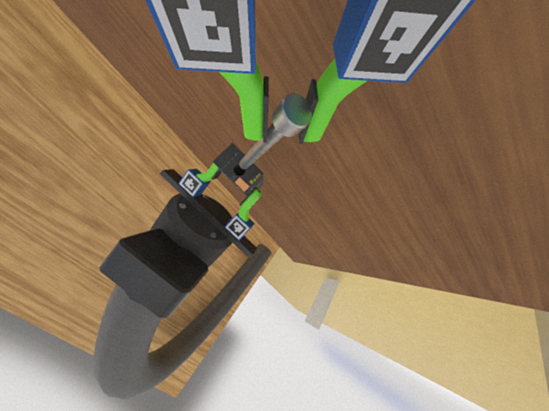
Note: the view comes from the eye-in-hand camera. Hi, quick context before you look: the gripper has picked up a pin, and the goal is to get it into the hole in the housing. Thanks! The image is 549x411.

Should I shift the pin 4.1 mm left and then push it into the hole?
Not yet. Swing the pin's back end 19.4° left, pivoting on its tip. Then make that move, and slide it straight in.
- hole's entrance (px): x=239, y=169
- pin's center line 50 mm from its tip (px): x=279, y=128
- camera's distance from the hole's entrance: 12.4 cm
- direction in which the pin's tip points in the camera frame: [-0.41, 0.04, 0.91]
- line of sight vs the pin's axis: 20.7°

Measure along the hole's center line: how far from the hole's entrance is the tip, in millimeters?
Unclear when looking along the axis: probably 10 to 23 mm. A side view would help.
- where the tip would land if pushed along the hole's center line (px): x=245, y=169
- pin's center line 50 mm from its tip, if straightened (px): x=229, y=122
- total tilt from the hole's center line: 19.4°
